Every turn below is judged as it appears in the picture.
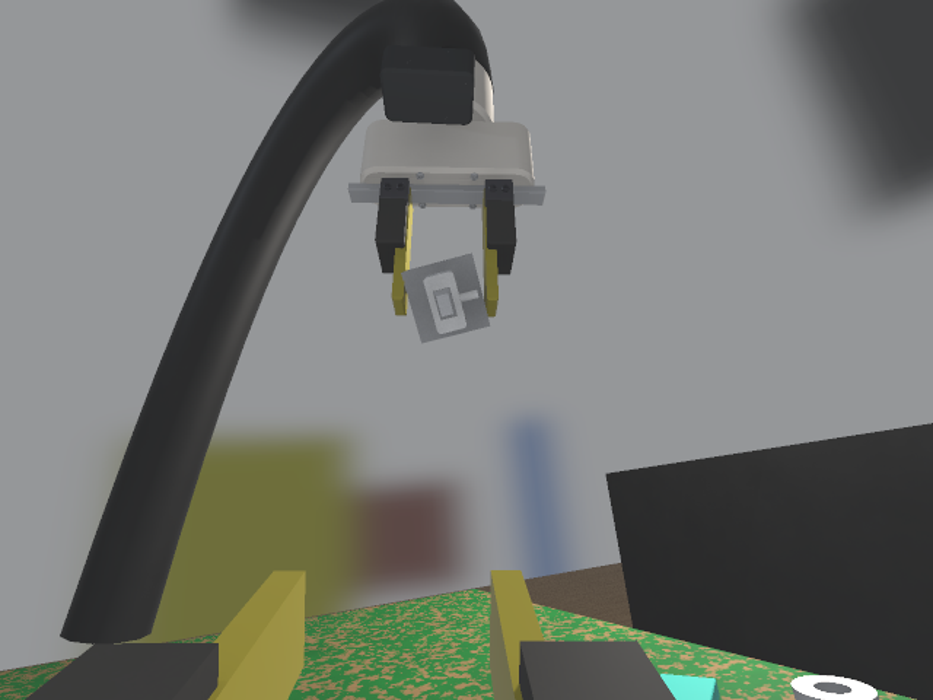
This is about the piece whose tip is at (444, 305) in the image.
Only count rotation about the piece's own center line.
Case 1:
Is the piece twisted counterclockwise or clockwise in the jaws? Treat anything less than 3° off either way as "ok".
counterclockwise
